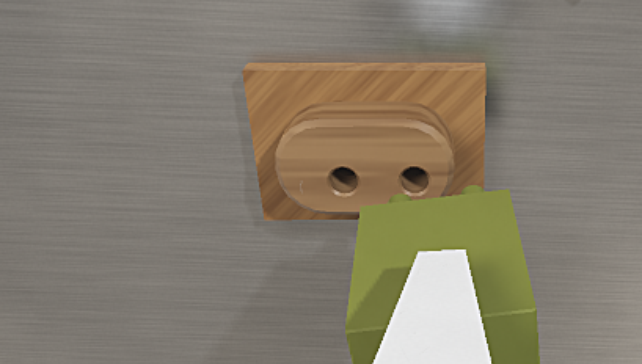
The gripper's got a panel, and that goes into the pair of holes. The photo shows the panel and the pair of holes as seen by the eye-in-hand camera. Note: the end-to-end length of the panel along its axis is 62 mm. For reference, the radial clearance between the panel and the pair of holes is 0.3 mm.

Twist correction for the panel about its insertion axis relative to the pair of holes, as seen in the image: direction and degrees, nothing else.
clockwise 6°
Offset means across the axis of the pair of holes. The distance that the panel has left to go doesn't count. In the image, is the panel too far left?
No
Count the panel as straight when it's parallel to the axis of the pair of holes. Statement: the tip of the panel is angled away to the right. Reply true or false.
false
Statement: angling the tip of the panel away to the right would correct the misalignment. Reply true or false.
true
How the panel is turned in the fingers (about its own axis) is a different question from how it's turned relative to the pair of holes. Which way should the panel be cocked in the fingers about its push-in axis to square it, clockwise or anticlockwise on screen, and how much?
clockwise, 2°
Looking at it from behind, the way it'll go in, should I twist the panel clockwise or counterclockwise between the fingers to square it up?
clockwise
